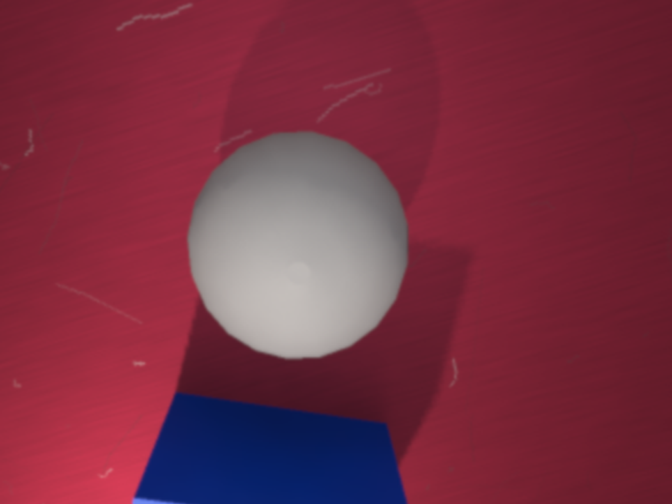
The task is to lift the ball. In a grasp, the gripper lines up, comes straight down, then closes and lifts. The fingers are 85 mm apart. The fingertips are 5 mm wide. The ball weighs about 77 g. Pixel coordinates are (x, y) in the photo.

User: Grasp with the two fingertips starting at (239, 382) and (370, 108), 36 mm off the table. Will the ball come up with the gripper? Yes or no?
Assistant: Yes
